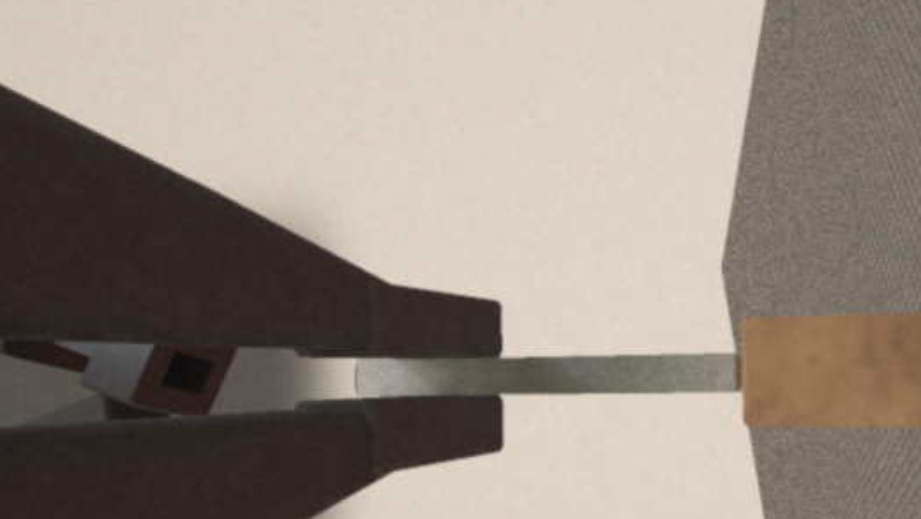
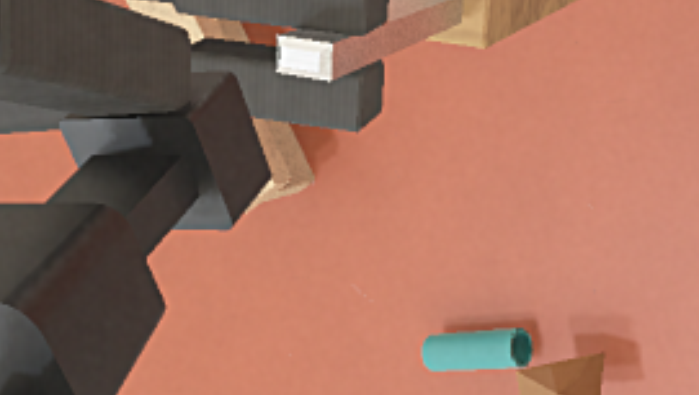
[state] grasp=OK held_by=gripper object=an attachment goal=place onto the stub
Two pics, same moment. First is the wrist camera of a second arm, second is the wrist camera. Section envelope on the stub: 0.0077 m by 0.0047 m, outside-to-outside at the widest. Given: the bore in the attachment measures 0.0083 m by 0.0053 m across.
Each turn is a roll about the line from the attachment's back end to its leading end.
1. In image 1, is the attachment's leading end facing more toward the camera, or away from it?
Toward

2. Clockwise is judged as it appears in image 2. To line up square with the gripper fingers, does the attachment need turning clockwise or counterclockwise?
Counterclockwise

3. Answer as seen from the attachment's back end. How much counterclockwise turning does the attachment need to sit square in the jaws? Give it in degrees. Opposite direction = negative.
+2
